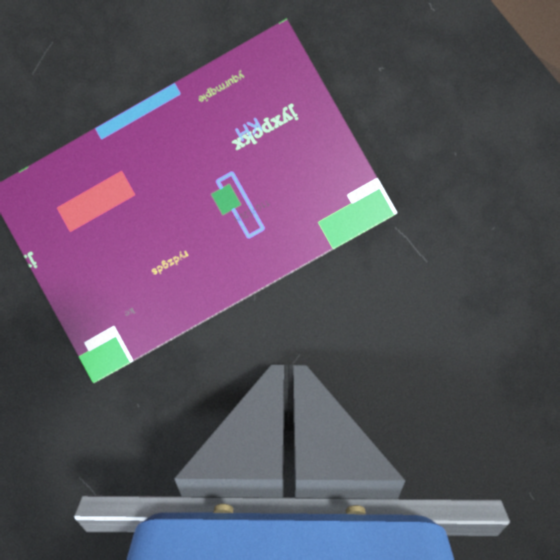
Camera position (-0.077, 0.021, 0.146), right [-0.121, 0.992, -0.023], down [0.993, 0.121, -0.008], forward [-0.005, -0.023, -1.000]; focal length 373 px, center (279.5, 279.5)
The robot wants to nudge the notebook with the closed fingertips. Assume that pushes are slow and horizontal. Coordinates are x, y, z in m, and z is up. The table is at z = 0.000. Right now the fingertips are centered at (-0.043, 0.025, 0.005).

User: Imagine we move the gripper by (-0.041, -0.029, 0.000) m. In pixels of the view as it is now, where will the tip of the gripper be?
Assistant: (226, 258)

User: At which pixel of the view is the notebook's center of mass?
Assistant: (193, 204)

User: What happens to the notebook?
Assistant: It slides along with almost no turn.

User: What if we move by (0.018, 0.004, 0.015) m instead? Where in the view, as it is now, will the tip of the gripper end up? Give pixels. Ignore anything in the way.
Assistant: (295, 439)

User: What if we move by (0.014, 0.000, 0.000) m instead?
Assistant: (284, 410)
